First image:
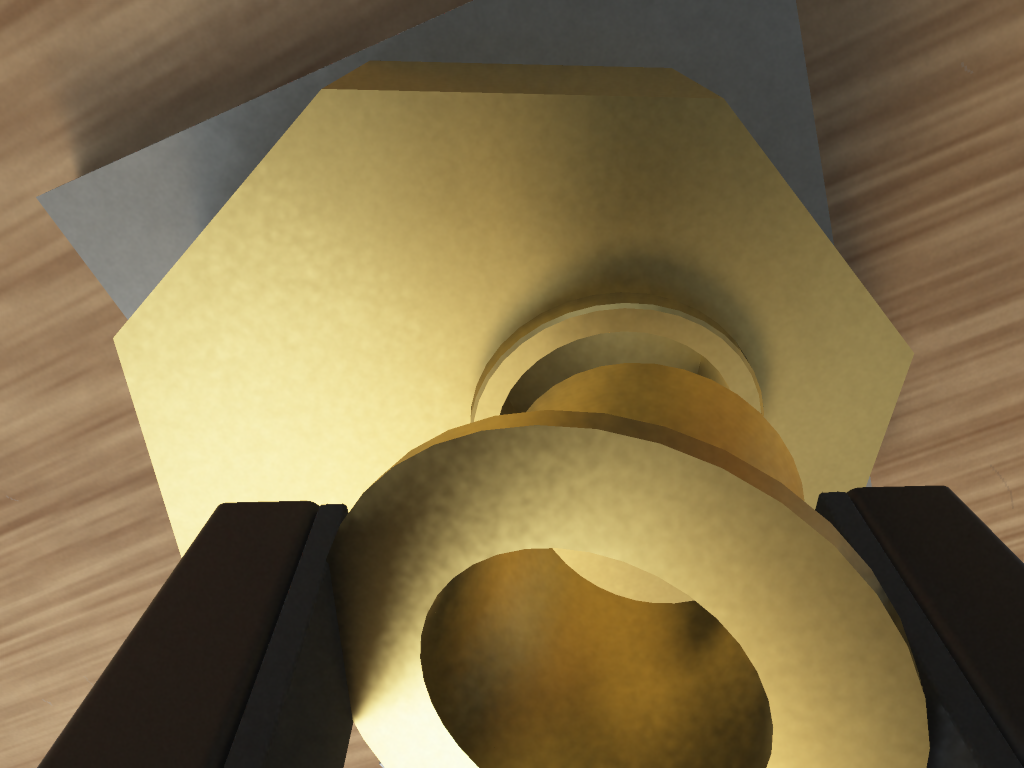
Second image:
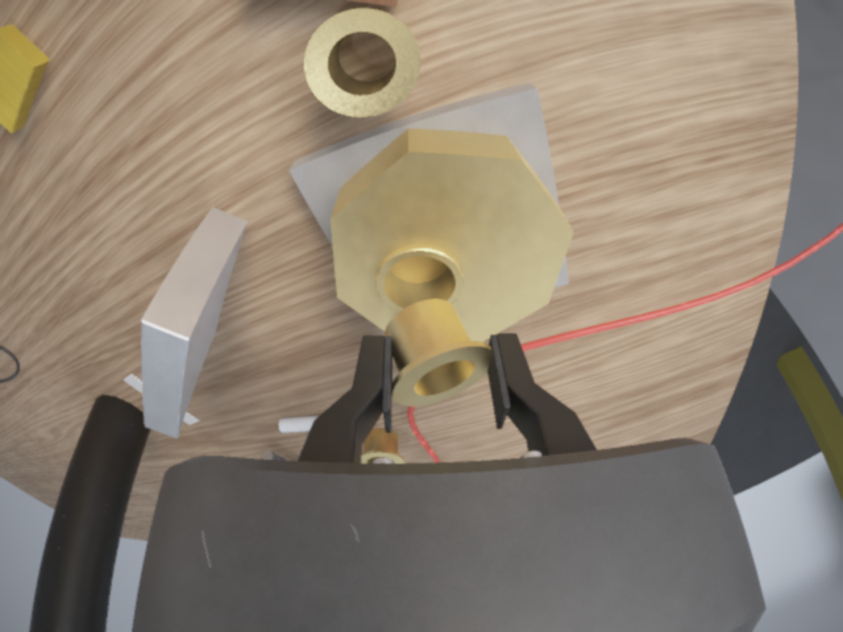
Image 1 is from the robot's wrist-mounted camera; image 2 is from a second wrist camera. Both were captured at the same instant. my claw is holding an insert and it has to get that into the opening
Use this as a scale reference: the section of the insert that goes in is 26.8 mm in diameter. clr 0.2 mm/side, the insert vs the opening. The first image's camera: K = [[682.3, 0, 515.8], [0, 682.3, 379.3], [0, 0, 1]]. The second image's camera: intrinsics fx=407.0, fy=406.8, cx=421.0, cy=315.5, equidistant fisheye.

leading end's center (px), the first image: [643, 503]
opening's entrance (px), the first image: [616, 438]
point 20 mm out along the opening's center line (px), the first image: [645, 571]
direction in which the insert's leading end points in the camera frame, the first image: [0.32, -0.35, 0.88]
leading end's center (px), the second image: [420, 324]
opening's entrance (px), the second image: [419, 285]
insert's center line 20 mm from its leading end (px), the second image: [441, 370]
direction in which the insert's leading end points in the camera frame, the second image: [-0.35, -0.76, 0.54]
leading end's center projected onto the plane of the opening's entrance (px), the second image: [419, 293]
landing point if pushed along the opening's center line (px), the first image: [619, 405]
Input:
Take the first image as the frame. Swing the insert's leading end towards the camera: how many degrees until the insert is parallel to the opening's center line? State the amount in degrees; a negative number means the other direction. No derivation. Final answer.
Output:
14
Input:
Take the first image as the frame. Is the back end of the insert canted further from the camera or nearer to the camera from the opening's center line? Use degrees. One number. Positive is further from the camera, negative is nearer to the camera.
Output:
-14
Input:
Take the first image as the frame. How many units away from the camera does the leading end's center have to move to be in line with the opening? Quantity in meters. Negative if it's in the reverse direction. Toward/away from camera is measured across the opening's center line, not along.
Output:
0.004
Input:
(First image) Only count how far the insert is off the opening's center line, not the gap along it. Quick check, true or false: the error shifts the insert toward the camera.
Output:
True
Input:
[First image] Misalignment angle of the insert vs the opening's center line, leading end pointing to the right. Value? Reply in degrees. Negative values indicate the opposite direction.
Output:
16
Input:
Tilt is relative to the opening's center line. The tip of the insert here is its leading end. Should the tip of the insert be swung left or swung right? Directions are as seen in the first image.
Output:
It should be swung left.
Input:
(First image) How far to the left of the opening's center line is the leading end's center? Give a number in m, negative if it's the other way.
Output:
-0.001
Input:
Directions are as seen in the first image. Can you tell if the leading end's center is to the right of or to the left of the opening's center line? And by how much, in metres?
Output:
right, 0.001 m
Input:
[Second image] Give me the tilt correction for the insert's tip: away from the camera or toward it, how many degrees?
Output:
Away from the camera, 10°
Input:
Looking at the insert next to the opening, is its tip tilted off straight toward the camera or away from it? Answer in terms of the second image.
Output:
Its tip is tilted off toward the camera.
